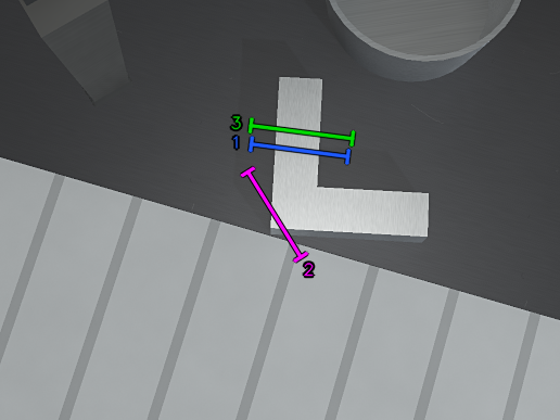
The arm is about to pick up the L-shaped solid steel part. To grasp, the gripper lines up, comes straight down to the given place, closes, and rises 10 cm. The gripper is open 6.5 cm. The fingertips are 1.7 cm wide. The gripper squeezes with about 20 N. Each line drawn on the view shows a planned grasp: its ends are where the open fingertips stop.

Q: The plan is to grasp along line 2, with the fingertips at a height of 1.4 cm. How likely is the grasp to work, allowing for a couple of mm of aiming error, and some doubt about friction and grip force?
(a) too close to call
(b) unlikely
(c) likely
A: b
